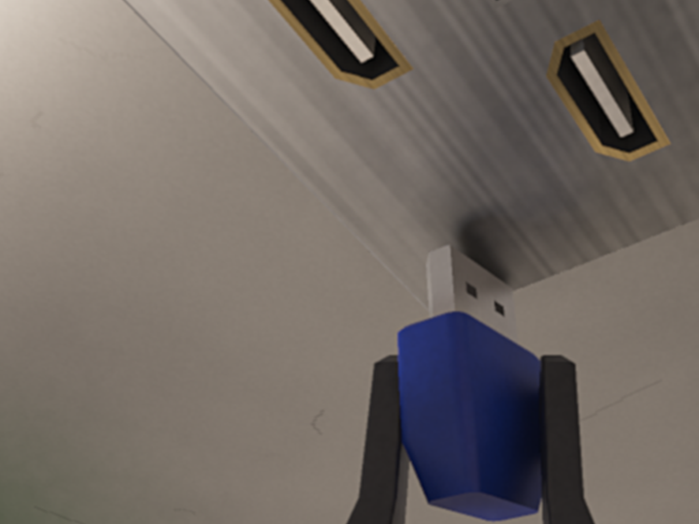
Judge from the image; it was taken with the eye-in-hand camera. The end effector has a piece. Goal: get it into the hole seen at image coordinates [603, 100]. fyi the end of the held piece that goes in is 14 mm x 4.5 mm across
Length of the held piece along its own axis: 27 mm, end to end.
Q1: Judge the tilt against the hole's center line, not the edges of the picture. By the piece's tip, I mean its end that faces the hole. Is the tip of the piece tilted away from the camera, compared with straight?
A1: No
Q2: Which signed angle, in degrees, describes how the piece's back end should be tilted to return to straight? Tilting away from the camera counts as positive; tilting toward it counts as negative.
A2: -17°
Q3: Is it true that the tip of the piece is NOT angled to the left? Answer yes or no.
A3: no
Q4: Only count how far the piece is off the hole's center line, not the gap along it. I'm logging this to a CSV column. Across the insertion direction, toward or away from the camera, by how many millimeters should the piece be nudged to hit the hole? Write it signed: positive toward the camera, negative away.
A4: 21.8
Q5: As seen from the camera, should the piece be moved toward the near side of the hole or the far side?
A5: near
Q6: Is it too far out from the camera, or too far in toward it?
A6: Too far out from the camera, 21.8 mm.
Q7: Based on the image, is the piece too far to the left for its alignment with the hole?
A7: Yes
